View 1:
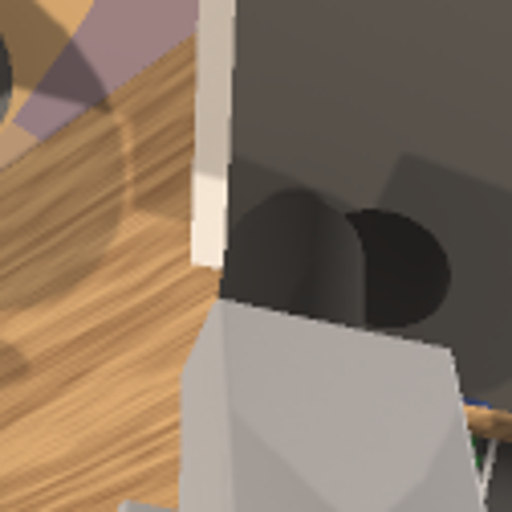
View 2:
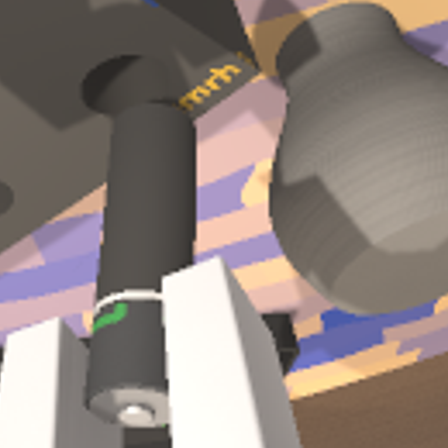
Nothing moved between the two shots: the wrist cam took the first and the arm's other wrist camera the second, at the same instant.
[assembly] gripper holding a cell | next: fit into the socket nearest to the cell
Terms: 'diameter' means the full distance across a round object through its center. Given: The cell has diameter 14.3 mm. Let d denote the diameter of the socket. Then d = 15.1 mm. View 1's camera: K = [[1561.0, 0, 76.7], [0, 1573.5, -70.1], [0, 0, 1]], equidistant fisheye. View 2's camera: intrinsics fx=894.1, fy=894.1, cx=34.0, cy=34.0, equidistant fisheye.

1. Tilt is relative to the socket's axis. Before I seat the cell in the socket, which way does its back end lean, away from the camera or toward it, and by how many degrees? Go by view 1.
Toward the camera, by 10 degrees.
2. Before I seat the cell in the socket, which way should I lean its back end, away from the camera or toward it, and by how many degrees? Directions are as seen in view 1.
Away from the camera, by 10 degrees.
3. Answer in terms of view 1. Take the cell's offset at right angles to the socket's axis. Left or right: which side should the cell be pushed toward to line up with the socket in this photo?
right
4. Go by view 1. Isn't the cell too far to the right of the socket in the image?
No
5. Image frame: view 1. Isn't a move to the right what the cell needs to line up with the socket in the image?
Yes
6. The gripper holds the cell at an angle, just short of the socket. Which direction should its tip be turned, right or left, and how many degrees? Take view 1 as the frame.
Right, 10 degrees
